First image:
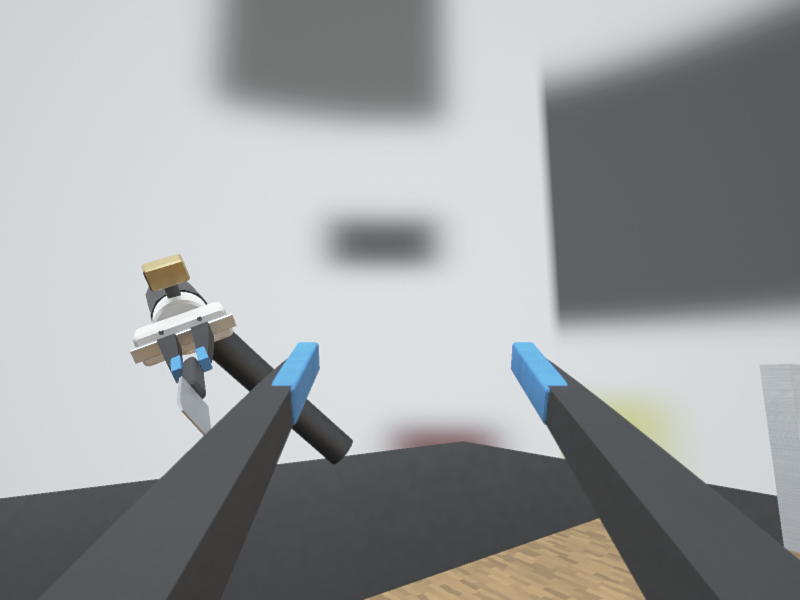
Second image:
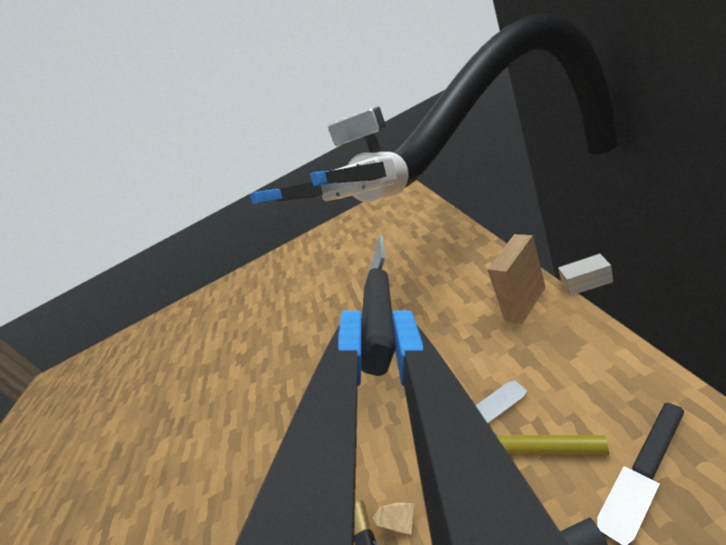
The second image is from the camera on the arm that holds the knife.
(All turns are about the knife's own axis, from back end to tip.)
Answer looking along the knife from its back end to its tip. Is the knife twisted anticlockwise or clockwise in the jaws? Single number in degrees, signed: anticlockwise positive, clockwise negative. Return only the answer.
-16
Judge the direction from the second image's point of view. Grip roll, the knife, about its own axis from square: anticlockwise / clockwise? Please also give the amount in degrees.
clockwise, 16°
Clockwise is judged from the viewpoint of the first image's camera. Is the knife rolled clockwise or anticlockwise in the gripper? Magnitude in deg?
anticlockwise, 16°
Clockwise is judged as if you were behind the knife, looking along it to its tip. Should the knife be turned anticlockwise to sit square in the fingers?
yes
